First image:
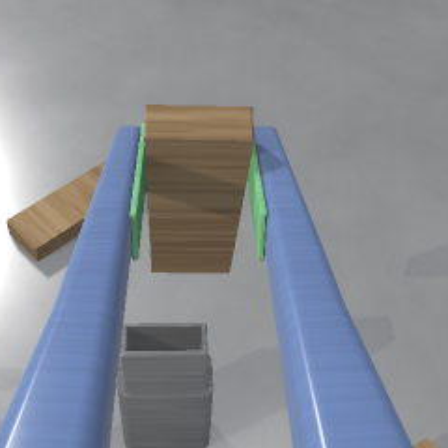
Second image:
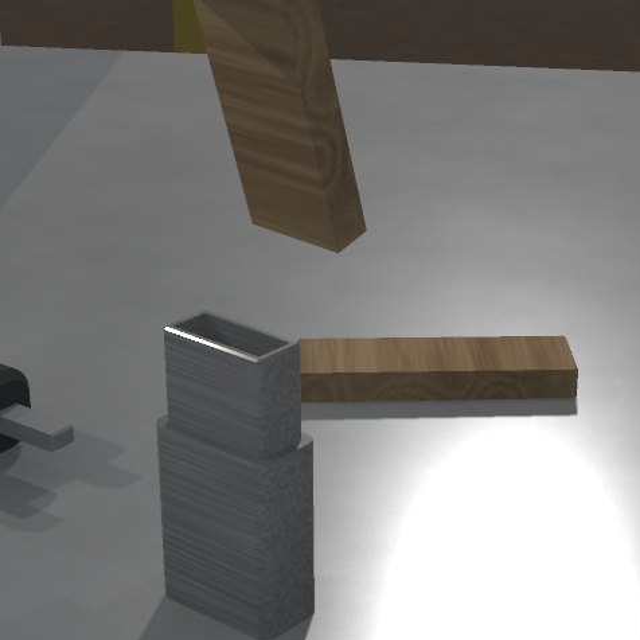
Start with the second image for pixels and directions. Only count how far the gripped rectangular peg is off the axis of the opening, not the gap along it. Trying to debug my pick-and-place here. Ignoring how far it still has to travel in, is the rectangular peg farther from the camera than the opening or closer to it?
Farther
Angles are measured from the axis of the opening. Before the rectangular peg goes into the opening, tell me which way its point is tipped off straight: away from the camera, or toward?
Away
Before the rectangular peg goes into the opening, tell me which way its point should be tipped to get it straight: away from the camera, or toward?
Toward
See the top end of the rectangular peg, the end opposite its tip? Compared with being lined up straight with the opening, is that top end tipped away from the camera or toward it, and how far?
Toward the camera, 13 degrees.
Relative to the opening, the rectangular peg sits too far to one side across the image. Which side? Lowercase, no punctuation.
right
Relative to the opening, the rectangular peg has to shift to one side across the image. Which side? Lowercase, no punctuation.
left
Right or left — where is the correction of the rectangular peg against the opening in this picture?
Left
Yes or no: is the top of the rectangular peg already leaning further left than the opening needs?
yes
